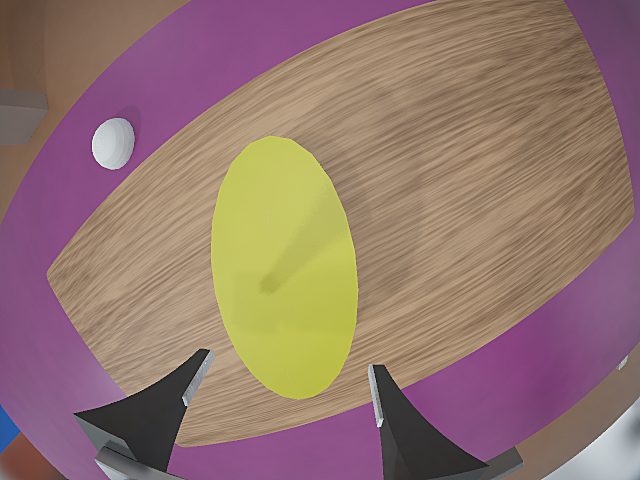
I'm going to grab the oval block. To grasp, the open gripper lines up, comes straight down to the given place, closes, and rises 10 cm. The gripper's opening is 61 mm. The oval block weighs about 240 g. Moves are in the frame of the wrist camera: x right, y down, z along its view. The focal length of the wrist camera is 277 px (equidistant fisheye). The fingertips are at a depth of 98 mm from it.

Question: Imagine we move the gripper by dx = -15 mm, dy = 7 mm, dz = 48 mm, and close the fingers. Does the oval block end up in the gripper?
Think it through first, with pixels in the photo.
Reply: Open fingertips: (220, 331) and (325, 342)
Their height above the table: 19 mm
Way in: a finger hits the oval block at (326, 364).
Answer: No.

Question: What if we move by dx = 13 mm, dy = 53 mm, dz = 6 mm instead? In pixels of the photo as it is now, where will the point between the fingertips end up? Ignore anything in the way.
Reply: (323, 452)

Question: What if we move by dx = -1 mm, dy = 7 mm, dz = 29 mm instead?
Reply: (293, 351)

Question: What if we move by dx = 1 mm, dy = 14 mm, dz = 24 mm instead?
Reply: (296, 368)

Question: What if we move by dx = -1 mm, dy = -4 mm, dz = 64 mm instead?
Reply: (299, 311)

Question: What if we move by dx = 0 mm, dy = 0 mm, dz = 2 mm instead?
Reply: (289, 361)

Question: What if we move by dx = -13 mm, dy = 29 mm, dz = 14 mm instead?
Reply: (266, 403)

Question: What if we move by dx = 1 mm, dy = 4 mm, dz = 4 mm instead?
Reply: (292, 369)

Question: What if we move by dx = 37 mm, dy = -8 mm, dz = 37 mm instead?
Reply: (368, 317)
